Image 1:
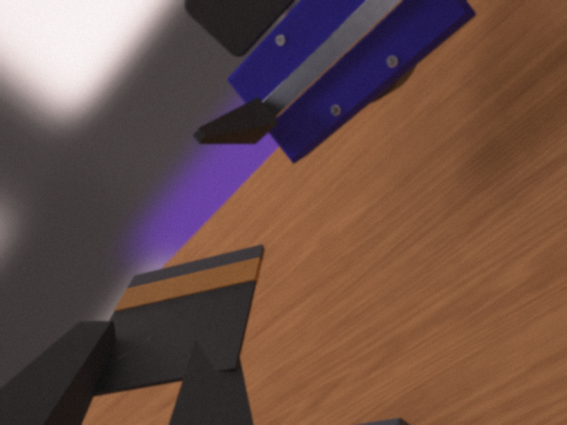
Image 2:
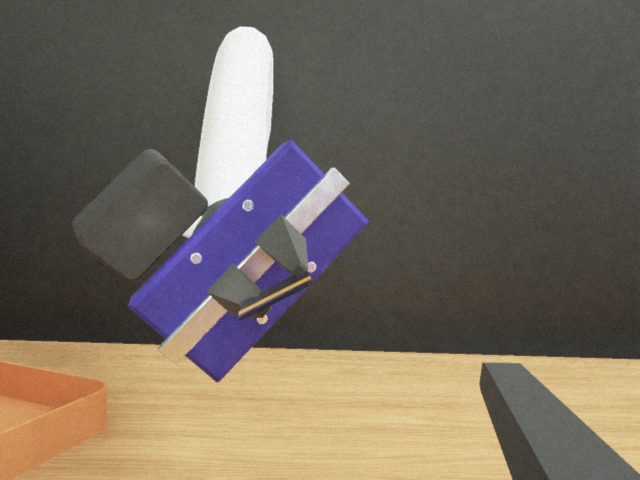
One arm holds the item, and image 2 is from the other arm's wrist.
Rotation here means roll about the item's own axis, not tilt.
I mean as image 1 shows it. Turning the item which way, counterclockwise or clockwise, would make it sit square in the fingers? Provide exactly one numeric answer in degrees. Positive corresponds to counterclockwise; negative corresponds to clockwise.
-19.3
